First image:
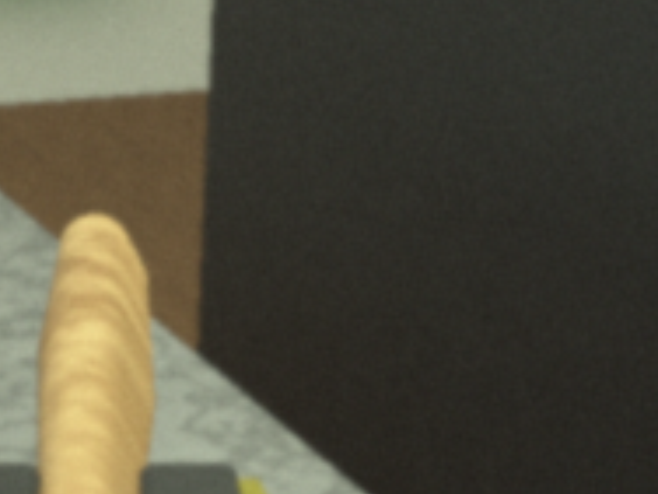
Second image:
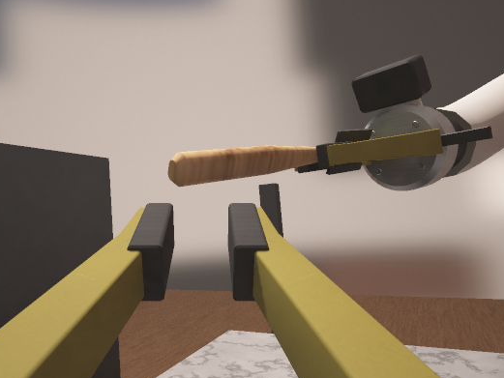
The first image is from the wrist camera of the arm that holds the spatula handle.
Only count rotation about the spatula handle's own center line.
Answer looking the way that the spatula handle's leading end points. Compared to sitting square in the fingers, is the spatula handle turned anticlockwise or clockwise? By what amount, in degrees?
anticlockwise, 28°
